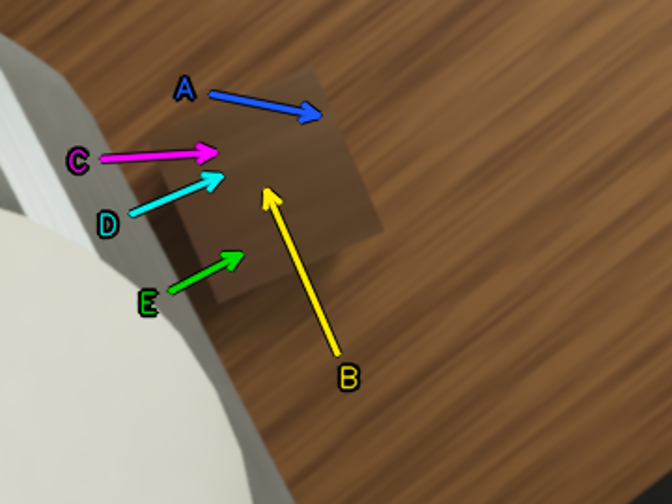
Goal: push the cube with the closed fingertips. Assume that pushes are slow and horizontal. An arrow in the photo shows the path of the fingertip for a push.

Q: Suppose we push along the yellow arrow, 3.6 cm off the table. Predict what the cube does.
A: It slides along with almost no turn.
